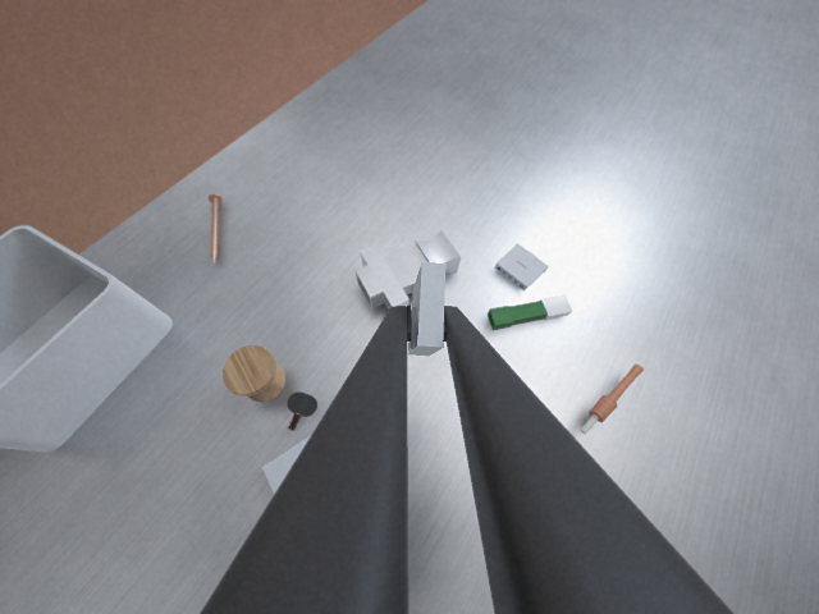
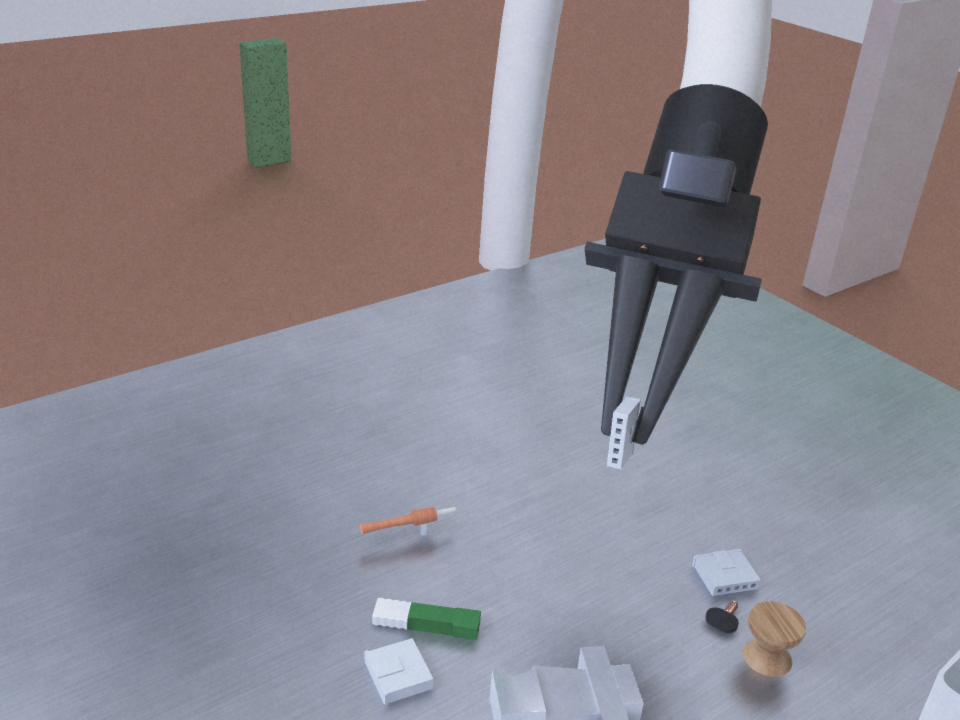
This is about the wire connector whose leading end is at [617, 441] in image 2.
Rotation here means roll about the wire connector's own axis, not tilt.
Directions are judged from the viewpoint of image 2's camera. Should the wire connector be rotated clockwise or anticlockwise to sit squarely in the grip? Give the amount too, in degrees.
4 deg clockwise
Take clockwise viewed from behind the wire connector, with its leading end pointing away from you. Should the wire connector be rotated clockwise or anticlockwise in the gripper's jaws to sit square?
Anticlockwise
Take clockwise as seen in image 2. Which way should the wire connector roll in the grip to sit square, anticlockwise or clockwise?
Clockwise
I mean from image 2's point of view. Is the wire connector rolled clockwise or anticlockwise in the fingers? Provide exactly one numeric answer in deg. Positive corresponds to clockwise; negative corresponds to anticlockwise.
-4
